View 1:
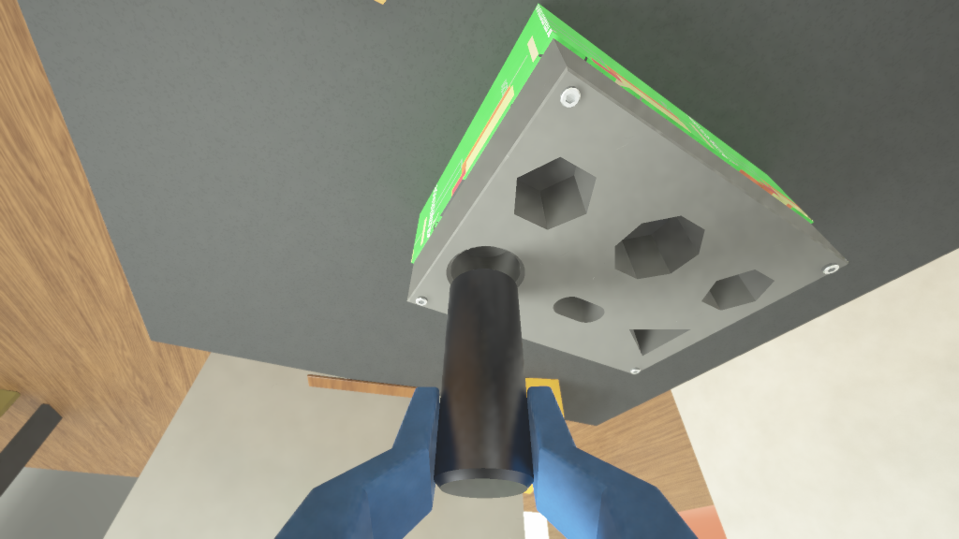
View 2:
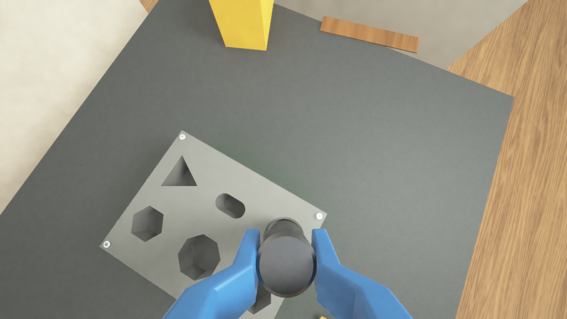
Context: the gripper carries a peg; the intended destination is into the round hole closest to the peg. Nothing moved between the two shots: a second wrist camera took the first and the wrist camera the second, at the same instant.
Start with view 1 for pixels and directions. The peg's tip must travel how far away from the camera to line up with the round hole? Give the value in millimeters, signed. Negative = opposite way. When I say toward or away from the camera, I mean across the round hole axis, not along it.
-0.4

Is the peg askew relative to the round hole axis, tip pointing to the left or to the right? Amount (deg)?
right, 0.3°
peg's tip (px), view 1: [483, 288]
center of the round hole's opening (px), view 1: [485, 274]
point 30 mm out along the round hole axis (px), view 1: [486, 332]
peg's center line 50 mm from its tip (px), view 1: [483, 403]
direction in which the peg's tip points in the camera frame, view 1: [0.01, -0.73, 0.68]
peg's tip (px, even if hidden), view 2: [284, 239]
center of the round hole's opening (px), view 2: [283, 238]
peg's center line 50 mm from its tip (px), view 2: [285, 252]
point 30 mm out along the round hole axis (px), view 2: [283, 244]
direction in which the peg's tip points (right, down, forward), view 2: [0.00, 0.21, 0.98]
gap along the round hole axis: 7.6 mm
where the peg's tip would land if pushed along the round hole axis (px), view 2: [284, 237]
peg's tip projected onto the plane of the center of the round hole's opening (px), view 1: [483, 275]
